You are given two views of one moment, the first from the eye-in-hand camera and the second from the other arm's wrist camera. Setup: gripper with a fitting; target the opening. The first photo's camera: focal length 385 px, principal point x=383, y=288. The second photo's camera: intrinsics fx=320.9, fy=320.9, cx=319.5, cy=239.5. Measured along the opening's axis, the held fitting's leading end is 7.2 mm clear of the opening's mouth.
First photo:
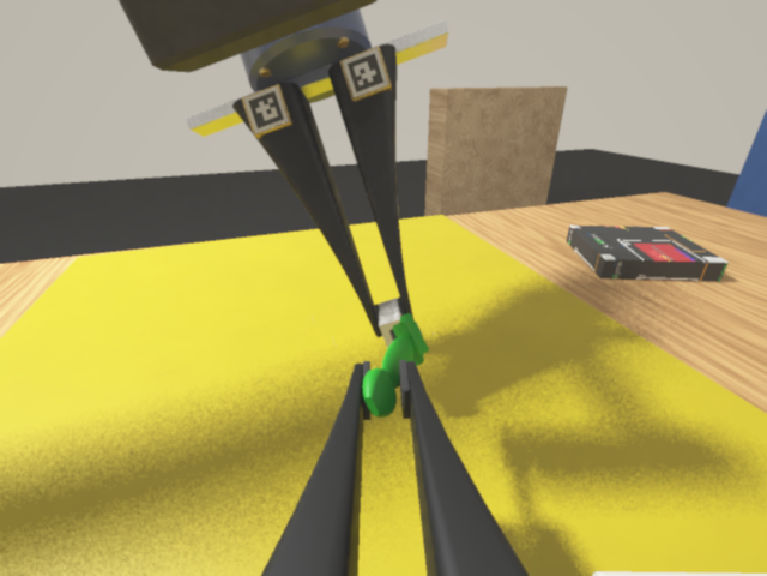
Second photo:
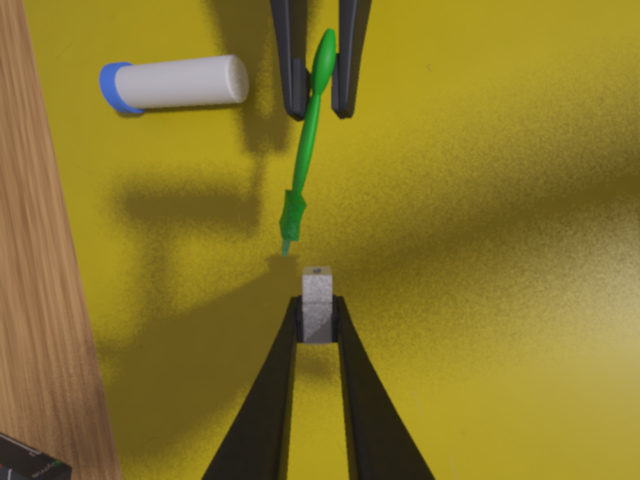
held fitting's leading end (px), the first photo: x=417, y=328
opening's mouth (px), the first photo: x=395, y=337
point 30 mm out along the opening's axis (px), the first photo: x=399, y=378
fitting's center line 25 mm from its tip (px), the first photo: x=405, y=349
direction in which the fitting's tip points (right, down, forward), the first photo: [0.26, -0.21, 0.94]
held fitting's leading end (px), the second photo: x=283, y=252
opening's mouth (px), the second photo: x=317, y=270
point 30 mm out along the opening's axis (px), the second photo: x=316, y=184
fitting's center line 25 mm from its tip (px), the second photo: x=299, y=179
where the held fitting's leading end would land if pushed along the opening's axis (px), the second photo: x=284, y=273
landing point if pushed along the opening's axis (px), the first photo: x=416, y=320
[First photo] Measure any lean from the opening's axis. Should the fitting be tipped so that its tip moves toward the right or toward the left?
Its tip should move toward the left.
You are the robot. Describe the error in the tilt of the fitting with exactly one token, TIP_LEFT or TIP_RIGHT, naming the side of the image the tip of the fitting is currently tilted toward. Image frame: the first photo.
TIP_RIGHT
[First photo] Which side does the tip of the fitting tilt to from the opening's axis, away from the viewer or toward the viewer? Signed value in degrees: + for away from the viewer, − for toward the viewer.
13
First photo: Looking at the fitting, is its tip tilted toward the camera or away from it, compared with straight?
away
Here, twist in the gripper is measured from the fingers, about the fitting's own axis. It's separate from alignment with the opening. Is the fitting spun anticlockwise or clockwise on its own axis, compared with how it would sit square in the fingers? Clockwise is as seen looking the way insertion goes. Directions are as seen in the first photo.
anticlockwise
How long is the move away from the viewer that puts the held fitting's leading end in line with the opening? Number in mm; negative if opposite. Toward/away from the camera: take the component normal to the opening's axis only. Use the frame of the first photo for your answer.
7
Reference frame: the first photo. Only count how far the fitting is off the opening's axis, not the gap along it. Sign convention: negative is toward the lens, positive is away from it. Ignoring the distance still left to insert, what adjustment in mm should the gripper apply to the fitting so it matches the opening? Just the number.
7
